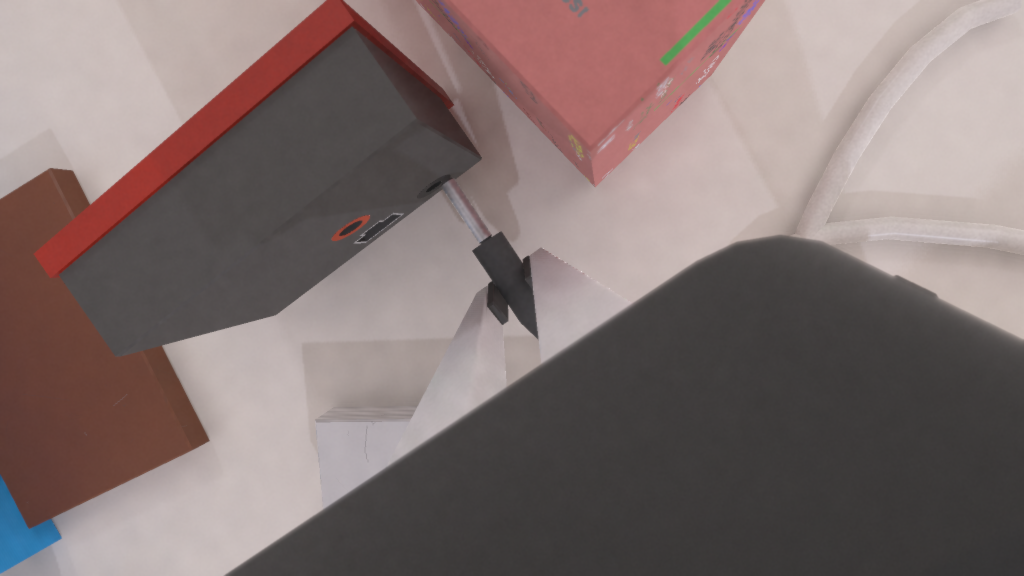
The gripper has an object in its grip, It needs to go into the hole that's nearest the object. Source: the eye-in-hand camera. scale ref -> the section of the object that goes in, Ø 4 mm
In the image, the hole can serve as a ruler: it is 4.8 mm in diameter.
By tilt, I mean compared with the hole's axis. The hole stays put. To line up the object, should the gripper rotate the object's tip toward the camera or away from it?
Rotate the tip 4° away from the camera.
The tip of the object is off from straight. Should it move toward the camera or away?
away
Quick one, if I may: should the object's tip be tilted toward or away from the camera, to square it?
Away
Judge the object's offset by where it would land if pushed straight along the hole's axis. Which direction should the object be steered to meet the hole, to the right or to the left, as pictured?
It should be steered to the left.
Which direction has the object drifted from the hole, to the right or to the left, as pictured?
It has drifted to the right.
